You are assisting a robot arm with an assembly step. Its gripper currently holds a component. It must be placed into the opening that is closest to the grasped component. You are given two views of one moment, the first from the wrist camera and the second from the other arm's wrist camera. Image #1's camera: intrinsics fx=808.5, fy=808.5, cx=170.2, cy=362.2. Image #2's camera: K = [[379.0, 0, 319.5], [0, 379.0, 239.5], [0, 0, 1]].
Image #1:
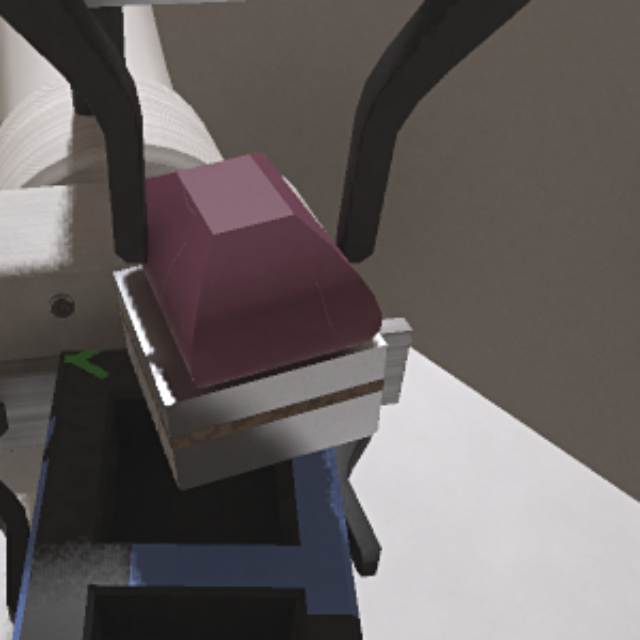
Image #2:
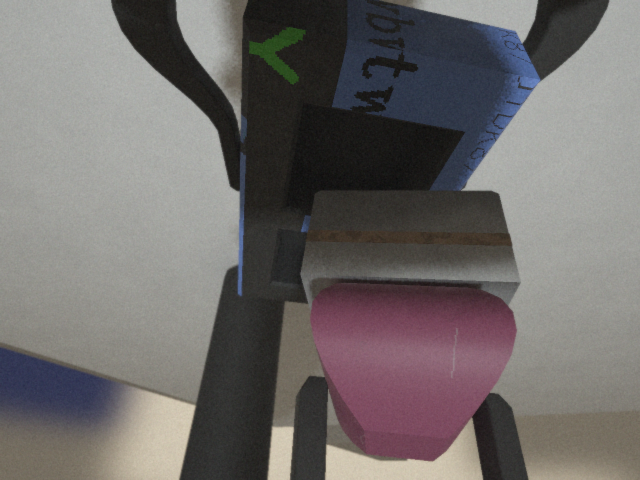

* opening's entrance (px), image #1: x=196, y=461
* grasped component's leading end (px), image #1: x=244, y=396
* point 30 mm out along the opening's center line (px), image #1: x=197, y=326
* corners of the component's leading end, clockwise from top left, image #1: x=135, y=362, x=295, y=318, x=370, y=435, x=183, y=490
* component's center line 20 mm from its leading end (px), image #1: x=238, y=290
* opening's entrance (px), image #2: x=360, y=176
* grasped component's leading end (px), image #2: x=399, y=242
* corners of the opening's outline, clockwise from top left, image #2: x=303, y=106, x=457, y=135, x=402, y=227, x=285, y=209
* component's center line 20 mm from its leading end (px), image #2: x=400, y=341
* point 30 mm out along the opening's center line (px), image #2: x=364, y=306
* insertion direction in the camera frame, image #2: [0.04, -0.82, 0.58]
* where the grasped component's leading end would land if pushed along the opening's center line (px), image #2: x=393, y=182
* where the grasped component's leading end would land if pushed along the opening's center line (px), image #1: x=240, y=461

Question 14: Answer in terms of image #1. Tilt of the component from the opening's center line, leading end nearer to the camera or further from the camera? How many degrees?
2° nearer

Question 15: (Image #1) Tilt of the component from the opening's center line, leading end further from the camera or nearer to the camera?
nearer

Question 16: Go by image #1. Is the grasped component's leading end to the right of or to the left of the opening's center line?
right

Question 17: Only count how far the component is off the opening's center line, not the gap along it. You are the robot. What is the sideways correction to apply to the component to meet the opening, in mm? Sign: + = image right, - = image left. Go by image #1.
-7.2 mm

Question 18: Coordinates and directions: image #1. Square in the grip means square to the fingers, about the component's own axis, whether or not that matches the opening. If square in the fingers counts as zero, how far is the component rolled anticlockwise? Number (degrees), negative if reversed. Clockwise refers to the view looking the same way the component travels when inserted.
17

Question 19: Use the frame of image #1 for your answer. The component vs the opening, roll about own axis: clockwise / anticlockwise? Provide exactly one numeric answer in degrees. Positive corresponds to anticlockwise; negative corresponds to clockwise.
17

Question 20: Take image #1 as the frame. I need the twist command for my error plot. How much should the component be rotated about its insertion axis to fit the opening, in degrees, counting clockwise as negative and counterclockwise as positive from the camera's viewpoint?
-17°

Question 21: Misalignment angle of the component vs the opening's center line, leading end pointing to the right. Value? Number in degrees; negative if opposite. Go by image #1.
5

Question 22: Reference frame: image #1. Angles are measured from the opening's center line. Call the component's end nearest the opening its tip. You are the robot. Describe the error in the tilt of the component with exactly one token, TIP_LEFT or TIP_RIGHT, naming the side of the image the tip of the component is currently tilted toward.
TIP_RIGHT

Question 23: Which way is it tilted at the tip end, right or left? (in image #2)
right

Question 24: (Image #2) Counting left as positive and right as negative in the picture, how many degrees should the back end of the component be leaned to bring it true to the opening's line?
-4°
